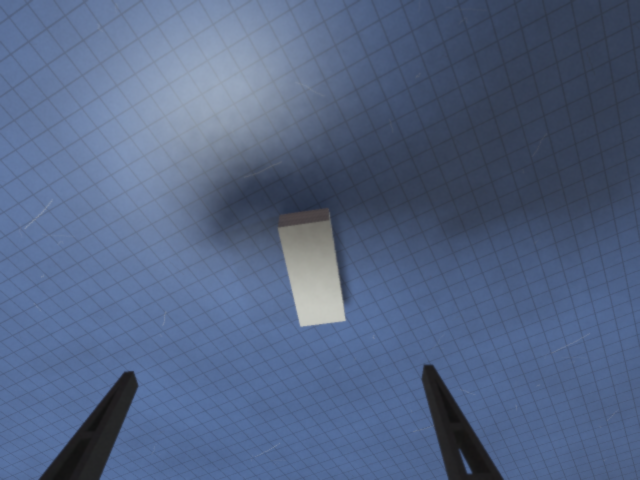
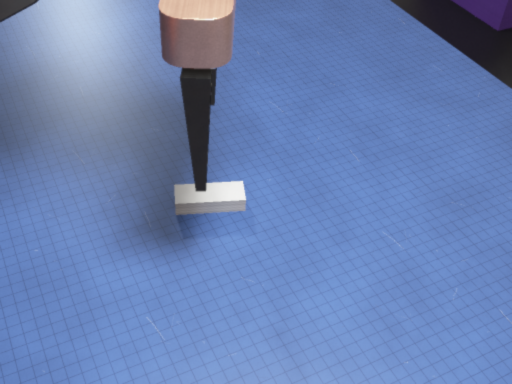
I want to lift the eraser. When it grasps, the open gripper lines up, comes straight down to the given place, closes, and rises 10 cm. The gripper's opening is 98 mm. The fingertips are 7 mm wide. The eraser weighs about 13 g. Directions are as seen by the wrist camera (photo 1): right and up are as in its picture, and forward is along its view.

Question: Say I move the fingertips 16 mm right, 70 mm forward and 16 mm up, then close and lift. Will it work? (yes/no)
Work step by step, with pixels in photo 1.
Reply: Open fingertips: [228, 302] and [420, 298]
Their height above the table: 4 mm
Way in: clear.
The fingers overlap it by 8 mm from their tips.
Width at the pads: 24 mm
Once gripped, the pads press on it about 10° from head-on.
Weight: about 13 g
Center of mass: [313, 269], 20 mm horizontally from the middle of where it's gripped
The pads can hold that.
Answer: yes
